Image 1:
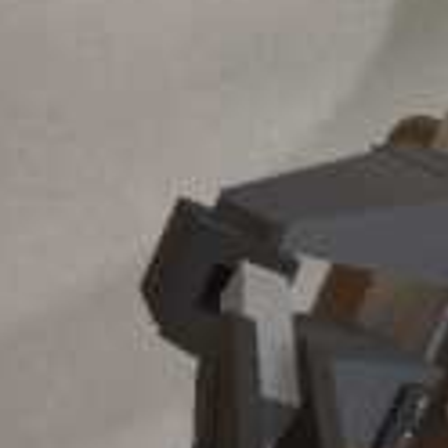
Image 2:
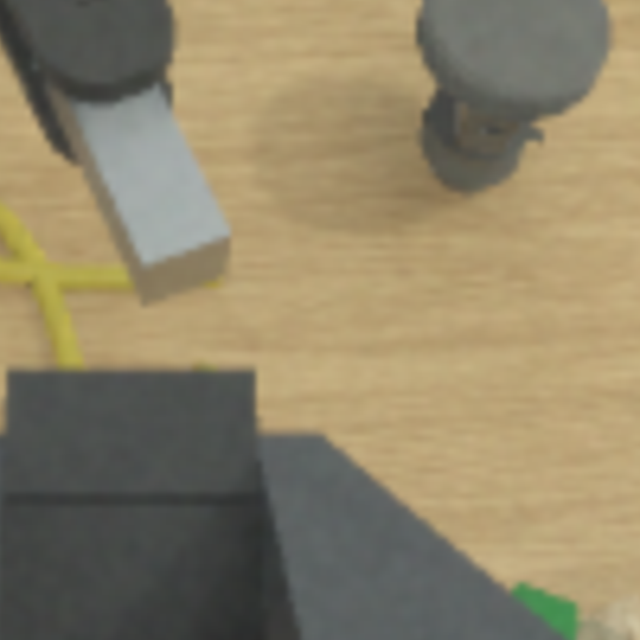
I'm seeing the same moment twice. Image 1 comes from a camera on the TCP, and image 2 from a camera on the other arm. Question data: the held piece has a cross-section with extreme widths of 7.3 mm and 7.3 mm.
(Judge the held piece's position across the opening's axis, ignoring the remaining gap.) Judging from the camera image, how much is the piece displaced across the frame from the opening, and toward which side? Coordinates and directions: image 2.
4.4 mm toward the right

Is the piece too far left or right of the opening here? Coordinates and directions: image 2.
right

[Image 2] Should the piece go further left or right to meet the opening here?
left

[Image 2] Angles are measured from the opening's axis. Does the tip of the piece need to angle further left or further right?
Further left

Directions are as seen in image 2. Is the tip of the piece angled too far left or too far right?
Too far right

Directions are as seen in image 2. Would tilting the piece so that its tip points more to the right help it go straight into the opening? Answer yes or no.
no
